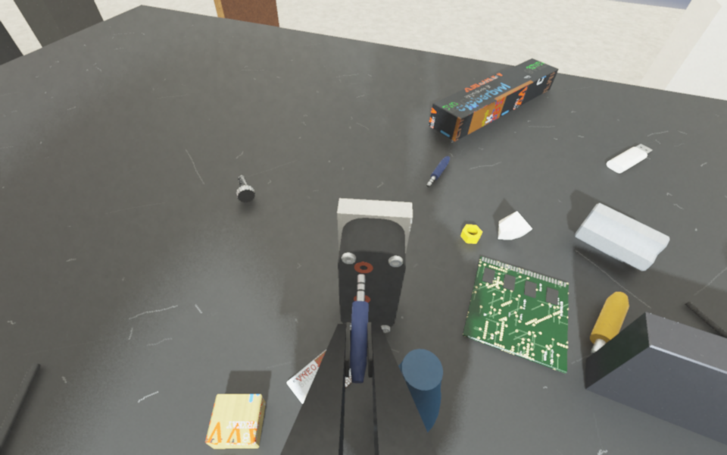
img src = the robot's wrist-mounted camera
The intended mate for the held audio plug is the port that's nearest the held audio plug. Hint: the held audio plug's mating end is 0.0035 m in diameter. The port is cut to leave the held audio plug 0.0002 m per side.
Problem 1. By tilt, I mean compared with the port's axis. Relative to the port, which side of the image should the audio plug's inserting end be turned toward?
Right
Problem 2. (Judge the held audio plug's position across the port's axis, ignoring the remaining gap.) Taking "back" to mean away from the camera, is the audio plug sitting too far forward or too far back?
too far forward
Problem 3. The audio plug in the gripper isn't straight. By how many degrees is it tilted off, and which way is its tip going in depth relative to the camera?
6°, tip toward the camera
